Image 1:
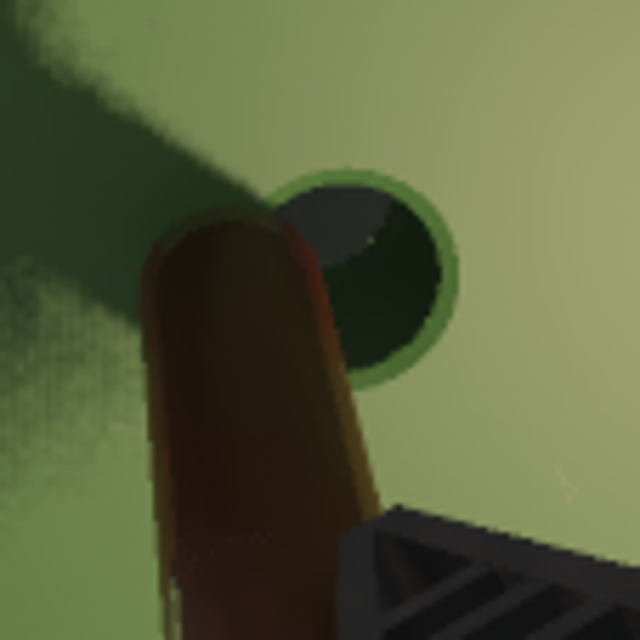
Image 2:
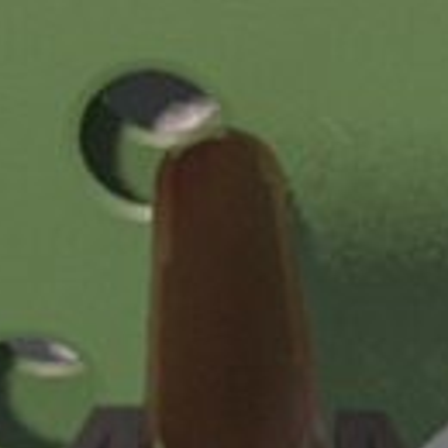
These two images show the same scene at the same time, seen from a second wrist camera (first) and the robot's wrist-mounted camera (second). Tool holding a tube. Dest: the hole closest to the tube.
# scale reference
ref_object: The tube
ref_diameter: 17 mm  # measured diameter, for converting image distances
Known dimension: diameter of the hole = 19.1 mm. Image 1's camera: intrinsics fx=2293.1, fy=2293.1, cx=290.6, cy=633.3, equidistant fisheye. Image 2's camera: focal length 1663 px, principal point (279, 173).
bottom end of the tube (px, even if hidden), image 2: (219, 184)
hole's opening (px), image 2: (151, 141)
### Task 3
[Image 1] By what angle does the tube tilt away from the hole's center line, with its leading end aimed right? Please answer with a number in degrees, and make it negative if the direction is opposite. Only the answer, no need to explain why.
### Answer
2.1
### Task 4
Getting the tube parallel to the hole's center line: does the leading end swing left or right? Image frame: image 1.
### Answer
left
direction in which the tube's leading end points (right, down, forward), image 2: [-0.05, -0.36, 0.93]
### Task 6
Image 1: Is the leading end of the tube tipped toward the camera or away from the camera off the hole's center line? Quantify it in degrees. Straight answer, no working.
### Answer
1.5 degrees toward
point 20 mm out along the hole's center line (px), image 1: (372, 365)
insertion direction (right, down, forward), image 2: [-0.01, -0.37, 0.93]
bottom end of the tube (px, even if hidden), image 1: (229, 287)
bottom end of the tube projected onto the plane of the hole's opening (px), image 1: (229, 285)
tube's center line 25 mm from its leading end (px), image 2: (223, 263)
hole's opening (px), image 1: (341, 282)
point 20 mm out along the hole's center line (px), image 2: (141, 201)
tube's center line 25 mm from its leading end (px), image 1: (248, 404)
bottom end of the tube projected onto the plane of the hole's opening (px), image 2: (219, 183)
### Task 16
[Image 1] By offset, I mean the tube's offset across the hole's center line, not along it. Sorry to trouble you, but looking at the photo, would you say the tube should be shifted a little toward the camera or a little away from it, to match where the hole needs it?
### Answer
away
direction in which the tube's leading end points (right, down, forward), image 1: [-0.09, -0.52, 0.85]
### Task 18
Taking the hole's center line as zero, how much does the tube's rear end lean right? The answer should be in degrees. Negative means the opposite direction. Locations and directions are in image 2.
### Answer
2.4
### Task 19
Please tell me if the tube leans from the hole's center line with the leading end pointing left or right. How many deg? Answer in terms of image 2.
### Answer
2.4 degrees left
